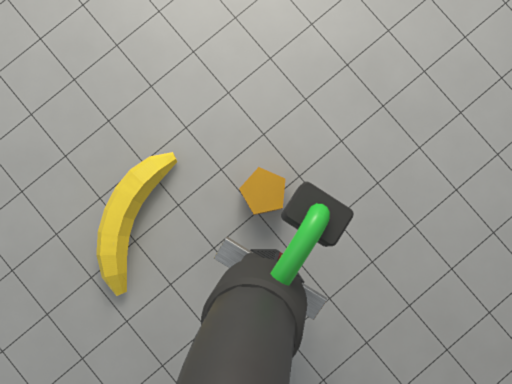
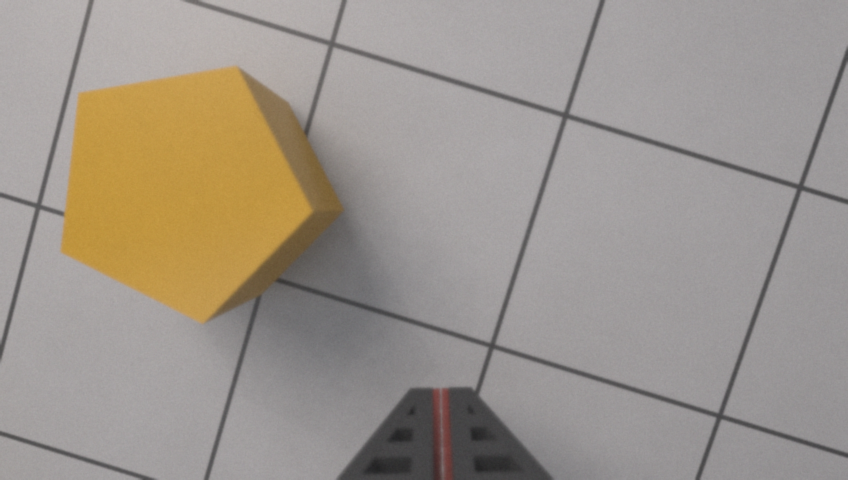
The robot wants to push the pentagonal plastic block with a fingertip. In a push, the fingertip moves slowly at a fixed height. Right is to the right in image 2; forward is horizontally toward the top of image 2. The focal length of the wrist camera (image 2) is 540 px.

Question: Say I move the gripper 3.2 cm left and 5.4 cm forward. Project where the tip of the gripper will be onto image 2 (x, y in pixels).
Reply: (261, 119)

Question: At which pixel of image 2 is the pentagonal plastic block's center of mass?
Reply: (215, 192)

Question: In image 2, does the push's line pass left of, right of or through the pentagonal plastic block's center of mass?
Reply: Right of it

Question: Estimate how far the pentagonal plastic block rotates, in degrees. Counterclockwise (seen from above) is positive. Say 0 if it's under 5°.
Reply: 40
